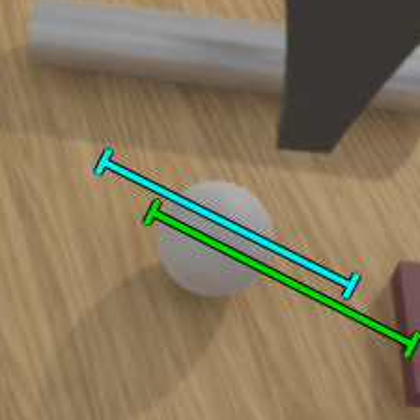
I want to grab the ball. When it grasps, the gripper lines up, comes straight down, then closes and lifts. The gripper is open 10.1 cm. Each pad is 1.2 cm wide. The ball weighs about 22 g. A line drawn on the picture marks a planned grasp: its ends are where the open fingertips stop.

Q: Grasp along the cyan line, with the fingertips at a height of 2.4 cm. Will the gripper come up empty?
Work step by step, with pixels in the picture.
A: Open fingertips: [103, 161] and [351, 285]
Way in: clear.
The fingers overlap it by 1.7 cm from their tips.
Width at the pads: 3.9 cm
Once gripped, the pads press on it about 10° from head-on.
Weight: about 22 g
Center of mass: [214, 239], 0.6 cm horizontally from the middle of where it's gripped
The pads can hold that.
Answer: No
